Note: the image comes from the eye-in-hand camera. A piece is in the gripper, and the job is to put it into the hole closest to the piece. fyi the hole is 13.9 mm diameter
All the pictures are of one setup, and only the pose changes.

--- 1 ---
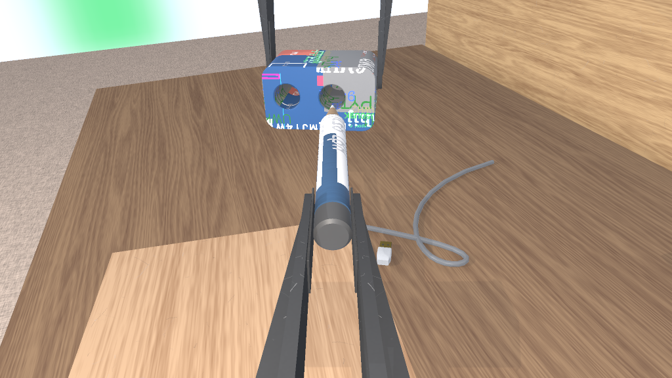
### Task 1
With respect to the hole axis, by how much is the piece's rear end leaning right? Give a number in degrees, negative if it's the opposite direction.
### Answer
7
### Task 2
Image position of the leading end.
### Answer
(332,106)
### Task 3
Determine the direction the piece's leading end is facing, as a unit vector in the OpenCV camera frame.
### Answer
[-0.01, -0.51, 0.86]

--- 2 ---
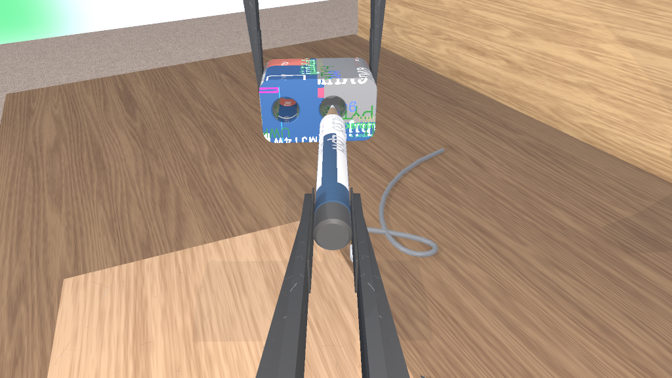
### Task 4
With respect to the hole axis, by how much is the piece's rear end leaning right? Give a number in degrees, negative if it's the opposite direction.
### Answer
-3
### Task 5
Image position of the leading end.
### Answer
(332,106)
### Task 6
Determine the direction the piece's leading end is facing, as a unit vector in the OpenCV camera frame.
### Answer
[-0.01, -0.51, 0.86]

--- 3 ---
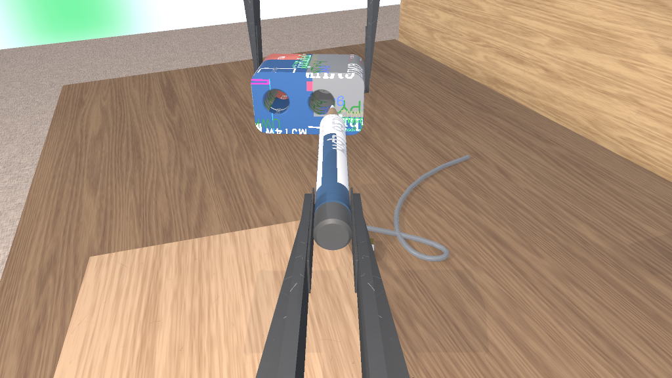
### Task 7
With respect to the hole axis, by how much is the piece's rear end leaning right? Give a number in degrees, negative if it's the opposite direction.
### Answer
3
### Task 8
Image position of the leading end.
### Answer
(332,106)
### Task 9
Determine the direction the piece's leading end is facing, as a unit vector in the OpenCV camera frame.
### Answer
[-0.01, -0.51, 0.86]

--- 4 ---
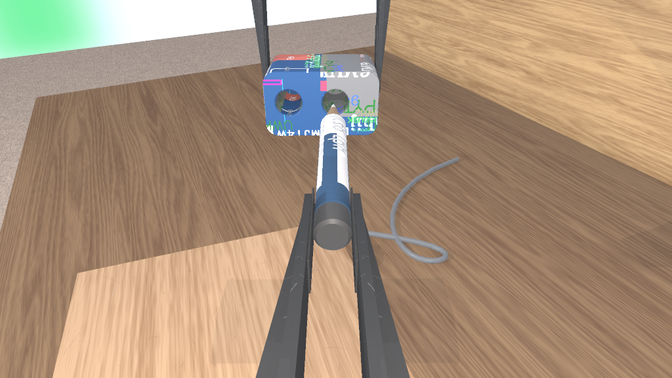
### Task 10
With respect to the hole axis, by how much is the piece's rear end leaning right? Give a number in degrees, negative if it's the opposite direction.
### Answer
0
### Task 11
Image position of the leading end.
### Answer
(333,105)
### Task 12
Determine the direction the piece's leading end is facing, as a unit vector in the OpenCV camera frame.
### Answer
[0.00, -0.51, 0.86]

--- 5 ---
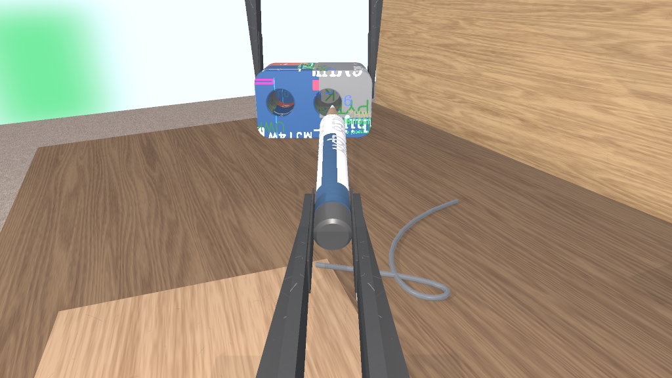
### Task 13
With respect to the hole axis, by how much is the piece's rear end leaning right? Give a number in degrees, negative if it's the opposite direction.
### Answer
0
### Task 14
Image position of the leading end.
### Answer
(332,106)
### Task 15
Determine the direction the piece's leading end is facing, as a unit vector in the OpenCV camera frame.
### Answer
[-0.01, -0.51, 0.86]
